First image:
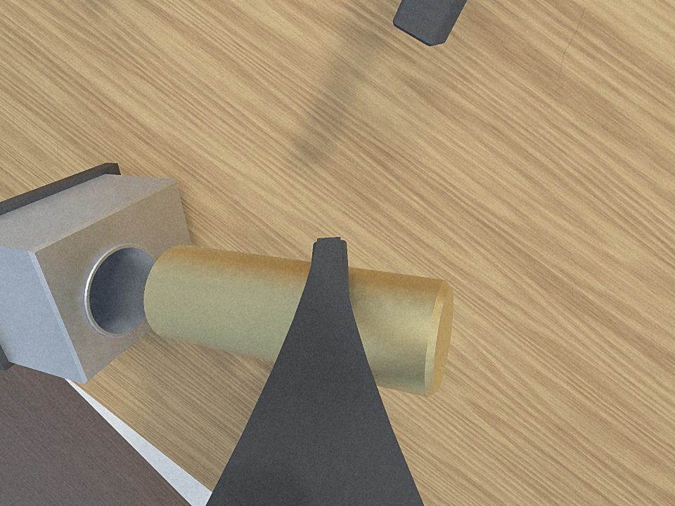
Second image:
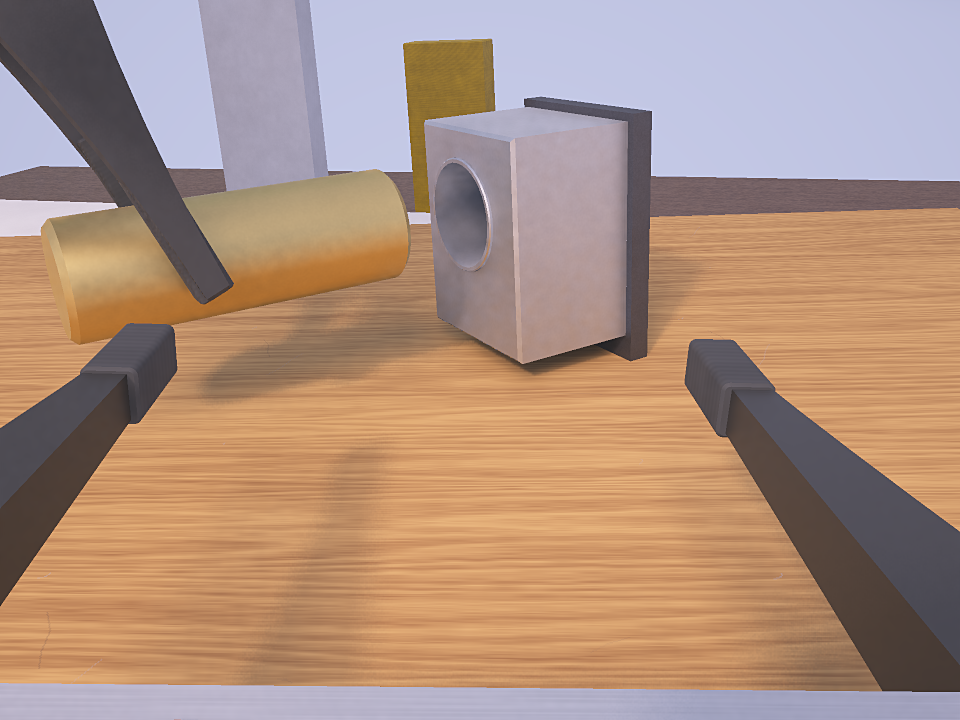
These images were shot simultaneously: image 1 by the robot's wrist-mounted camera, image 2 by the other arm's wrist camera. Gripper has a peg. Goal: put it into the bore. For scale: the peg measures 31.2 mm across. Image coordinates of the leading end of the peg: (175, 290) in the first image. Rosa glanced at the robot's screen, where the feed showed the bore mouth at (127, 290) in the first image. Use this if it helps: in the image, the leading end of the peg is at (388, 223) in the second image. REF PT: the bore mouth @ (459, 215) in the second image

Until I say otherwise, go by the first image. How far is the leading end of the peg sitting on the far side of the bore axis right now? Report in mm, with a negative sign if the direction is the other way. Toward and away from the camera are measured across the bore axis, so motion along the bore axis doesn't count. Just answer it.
-7.1
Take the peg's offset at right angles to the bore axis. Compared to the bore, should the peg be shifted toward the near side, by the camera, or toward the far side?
Toward the far side, 7.1 mm.
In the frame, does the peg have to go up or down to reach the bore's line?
It has to go down in the frame.
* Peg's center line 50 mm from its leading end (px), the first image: (309, 314)
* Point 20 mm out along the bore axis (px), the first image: (169, 298)
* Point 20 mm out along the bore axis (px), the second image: (401, 226)
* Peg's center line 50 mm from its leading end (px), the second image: (216, 254)
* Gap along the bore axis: 27.3 mm
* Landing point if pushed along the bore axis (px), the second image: (470, 208)
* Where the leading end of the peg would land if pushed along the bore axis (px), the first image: (114, 279)
